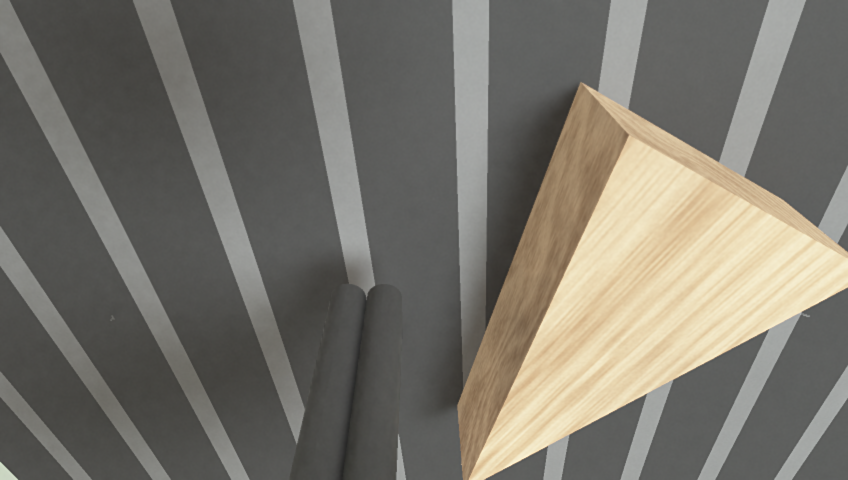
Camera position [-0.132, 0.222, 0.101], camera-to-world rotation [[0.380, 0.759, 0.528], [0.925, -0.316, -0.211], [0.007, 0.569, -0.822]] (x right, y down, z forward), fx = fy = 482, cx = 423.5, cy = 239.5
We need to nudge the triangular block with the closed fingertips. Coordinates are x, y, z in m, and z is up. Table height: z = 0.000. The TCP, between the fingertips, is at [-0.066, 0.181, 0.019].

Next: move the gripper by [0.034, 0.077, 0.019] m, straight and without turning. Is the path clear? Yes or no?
No

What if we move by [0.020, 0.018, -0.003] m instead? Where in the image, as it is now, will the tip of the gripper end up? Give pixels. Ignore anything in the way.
[469, 337]

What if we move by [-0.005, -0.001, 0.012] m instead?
[348, 334]

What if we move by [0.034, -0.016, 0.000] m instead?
[369, 411]

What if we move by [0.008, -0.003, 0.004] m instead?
[369, 349]
